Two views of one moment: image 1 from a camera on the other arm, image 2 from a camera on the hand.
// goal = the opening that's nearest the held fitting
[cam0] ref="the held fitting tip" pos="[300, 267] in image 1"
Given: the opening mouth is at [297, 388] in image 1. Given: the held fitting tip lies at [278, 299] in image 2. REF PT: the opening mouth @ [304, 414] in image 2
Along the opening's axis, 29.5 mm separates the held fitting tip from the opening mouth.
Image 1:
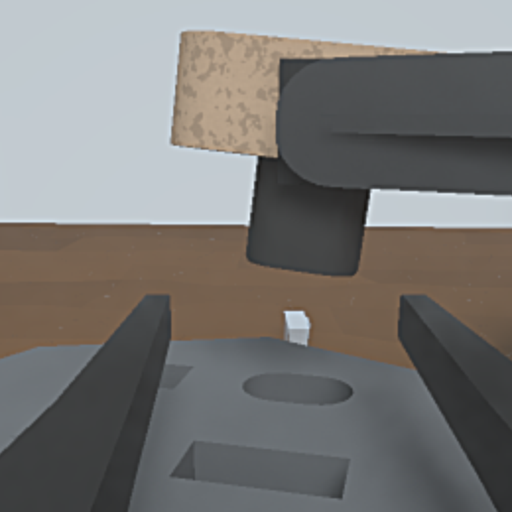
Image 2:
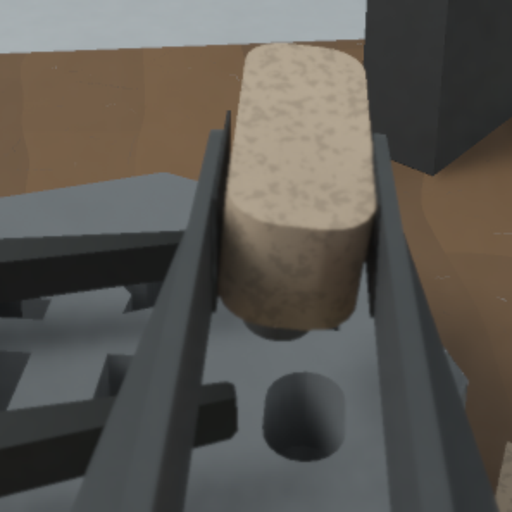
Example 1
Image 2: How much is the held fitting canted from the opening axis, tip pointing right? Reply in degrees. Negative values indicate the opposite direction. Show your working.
Tip at [278, 299]
30 mm back along its center line: [296, 177]
If it were straight, that would be at [281, 167]
The difference has a component of 15.0 px right
At about 5.33 px/mm, that's 15.0 / 5.33 = 2.8 mm
Its top leans asin(2.8 / 30) = 5° that way, so its tip points left
Final answer: -5
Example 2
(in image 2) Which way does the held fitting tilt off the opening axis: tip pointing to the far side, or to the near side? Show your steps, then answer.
Tip at [278, 299]
30 mm back along its center line: [296, 177]
If it were straight, that would be at [281, 167]
The difference has a component of 8.1 px to the near side
At about 2.75 px/mm, that's 8.1 / 2.75 = 2.9 mm
Its top leans asin(2.9 / 30) = 6° that way, so its tip points to the far side
Final answer: Far side
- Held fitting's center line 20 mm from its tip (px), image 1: [314, 168]
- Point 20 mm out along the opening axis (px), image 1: [299, 303]
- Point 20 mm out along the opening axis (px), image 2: [307, 336]
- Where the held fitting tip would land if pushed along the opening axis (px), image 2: [276, 415]
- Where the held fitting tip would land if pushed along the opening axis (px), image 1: [296, 398]
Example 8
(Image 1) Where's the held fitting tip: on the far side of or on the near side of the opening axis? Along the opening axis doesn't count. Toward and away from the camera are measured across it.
Near side
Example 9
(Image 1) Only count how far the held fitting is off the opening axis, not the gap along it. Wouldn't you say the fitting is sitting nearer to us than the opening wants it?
Yes
